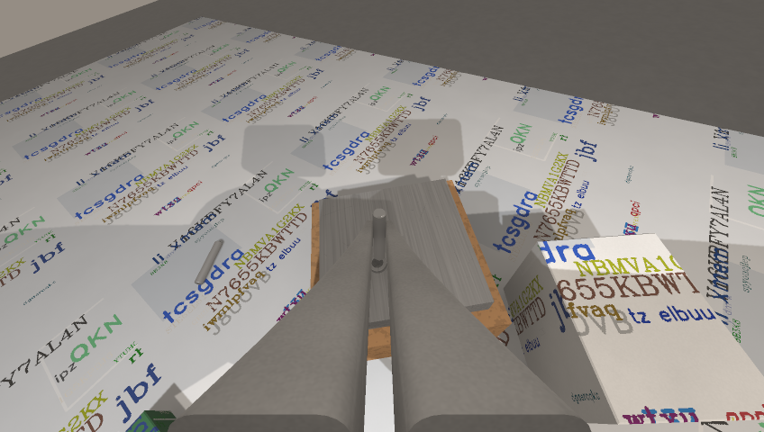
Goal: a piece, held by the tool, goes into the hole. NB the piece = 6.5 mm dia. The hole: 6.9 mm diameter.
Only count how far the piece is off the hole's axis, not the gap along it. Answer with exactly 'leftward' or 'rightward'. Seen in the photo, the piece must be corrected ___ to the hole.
leftward
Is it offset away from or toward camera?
Away
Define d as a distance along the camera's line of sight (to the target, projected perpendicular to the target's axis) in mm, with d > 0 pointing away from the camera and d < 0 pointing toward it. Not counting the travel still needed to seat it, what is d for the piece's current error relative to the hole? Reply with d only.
2
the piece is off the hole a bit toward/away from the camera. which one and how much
away, 2 mm
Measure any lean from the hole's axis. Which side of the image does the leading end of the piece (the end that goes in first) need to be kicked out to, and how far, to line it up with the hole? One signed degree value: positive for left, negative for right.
-6.2°
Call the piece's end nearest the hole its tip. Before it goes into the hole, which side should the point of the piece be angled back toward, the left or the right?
It should be angled back toward the right.
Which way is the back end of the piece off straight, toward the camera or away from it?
Away from the camera, by 2.8°.
